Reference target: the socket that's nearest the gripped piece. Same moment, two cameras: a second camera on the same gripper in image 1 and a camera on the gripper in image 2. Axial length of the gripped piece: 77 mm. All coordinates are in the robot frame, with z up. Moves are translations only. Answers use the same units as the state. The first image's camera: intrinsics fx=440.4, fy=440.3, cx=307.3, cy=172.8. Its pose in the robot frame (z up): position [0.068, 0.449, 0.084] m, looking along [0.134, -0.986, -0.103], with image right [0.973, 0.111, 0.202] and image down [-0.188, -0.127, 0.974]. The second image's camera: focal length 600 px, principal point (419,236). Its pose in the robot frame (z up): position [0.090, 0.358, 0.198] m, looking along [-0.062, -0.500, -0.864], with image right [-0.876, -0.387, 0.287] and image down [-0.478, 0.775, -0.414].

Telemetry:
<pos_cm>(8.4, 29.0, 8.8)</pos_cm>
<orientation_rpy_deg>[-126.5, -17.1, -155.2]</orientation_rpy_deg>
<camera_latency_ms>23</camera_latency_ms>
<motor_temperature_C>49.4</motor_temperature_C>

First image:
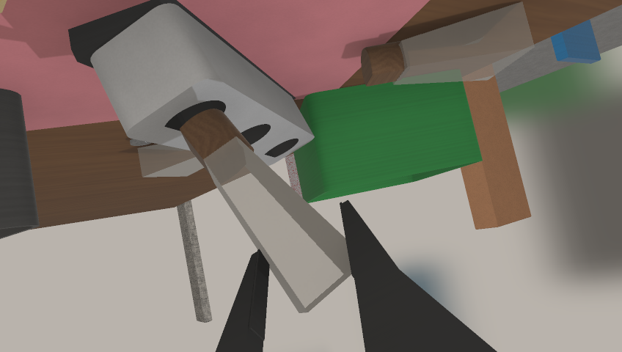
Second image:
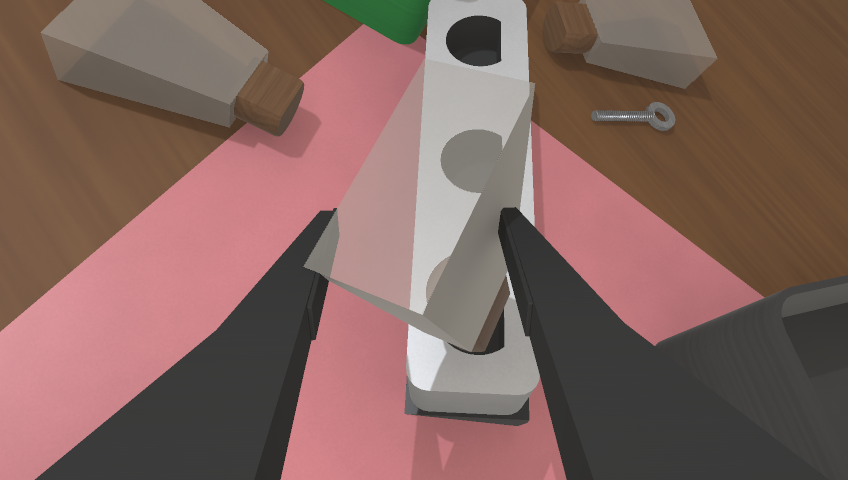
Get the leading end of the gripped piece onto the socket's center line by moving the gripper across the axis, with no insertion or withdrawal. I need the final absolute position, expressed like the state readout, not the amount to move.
(8.5, 28.8, 8.8)

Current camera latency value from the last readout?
23 ms

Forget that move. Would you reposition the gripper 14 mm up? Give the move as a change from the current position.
(0.0, 0.0, 1.4)
